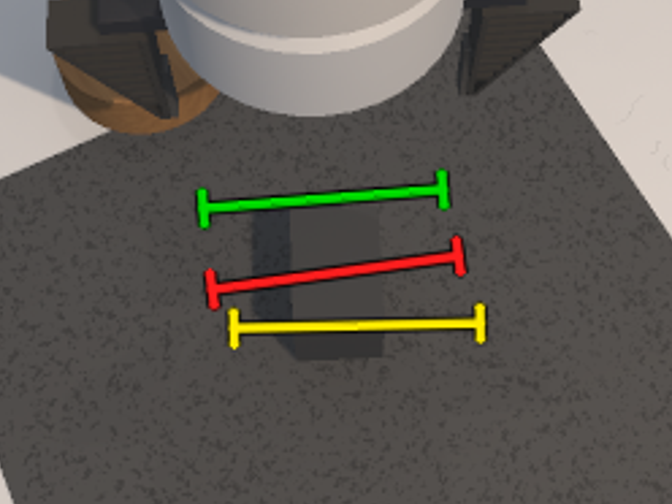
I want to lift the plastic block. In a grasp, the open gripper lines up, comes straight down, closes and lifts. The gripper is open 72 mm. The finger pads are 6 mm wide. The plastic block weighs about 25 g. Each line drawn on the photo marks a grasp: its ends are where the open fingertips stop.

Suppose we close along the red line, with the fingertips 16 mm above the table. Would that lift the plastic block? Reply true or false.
true
